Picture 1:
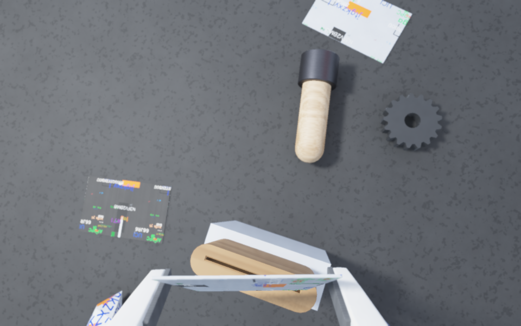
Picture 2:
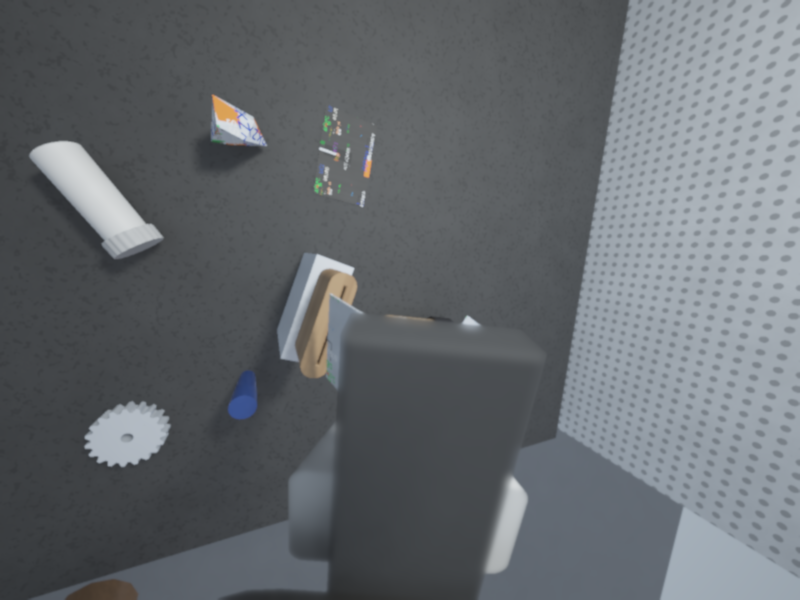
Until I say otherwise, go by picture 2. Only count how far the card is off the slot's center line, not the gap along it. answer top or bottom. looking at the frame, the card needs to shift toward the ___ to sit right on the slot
top
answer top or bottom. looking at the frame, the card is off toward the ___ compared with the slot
bottom
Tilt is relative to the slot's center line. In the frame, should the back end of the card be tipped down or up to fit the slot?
up
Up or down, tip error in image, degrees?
Up 8°
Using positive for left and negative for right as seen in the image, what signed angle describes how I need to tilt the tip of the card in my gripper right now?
-13°
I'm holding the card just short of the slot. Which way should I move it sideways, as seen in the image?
Right.
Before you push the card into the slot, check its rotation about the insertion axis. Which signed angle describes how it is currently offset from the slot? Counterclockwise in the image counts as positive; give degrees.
+19°
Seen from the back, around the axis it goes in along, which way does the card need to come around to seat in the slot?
Clockwise
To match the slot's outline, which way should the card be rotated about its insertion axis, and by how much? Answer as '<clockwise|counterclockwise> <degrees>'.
clockwise 19
